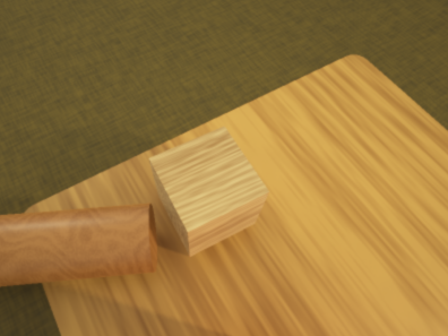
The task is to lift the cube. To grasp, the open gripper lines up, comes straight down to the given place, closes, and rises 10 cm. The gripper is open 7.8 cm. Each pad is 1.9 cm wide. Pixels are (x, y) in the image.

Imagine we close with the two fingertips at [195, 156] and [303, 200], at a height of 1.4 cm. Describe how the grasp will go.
It slips out as the fingers close.
